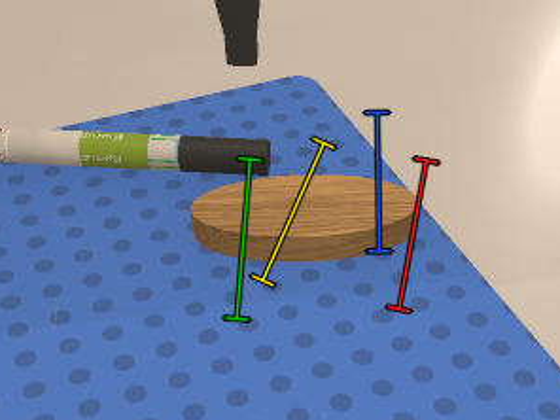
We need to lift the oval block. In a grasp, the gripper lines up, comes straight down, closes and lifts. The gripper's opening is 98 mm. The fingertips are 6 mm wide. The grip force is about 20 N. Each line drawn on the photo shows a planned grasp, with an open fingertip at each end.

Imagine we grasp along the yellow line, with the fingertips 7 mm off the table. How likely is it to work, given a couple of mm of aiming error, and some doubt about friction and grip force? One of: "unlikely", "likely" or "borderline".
likely
